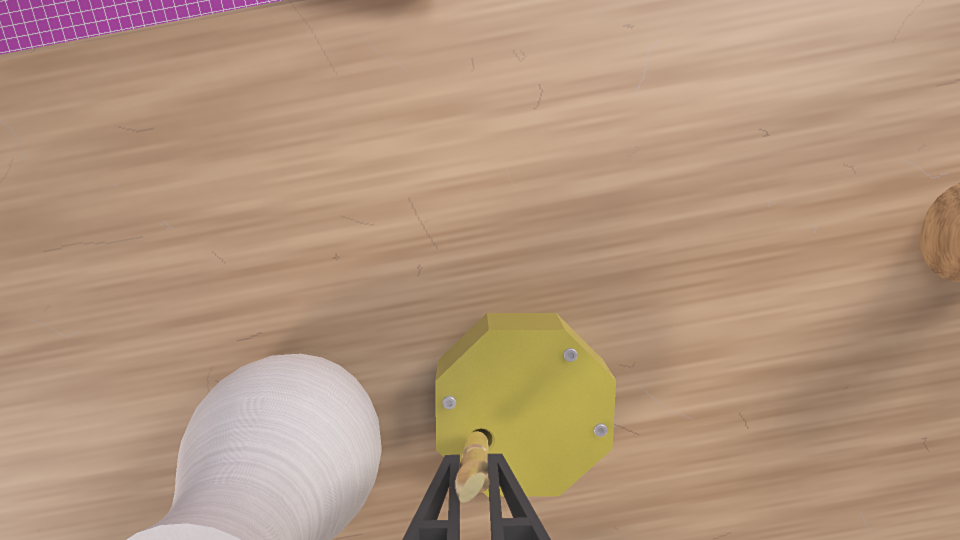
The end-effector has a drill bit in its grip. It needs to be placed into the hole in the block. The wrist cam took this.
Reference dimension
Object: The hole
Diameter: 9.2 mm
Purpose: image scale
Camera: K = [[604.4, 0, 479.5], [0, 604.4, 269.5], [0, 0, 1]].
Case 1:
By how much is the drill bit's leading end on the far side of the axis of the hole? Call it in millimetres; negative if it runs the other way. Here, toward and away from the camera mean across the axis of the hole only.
-4

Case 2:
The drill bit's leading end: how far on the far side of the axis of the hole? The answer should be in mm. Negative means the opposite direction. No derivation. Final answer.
-4

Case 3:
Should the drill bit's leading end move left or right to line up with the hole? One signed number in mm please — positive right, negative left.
+2

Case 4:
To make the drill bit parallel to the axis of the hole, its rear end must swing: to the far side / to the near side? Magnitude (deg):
far side, 21°

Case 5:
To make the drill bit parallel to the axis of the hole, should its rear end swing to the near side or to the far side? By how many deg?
far side, 21°

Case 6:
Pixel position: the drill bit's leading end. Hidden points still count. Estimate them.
(477, 442)

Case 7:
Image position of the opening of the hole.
(481, 440)

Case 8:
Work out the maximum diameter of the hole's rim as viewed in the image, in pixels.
23 px

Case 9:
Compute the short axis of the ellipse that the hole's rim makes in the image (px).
21 px

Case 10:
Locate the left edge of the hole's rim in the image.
(469, 440)

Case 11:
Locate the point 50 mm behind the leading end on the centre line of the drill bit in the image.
(474, 462)

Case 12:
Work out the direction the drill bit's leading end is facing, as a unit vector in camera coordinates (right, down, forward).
[0.01, 0.16, 0.99]

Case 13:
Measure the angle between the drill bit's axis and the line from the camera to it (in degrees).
7°

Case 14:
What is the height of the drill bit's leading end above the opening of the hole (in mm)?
9 mm

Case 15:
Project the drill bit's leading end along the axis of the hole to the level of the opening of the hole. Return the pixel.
(476, 432)

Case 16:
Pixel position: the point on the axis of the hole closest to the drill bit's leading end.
(481, 451)

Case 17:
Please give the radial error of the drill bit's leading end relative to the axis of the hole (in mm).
4 mm
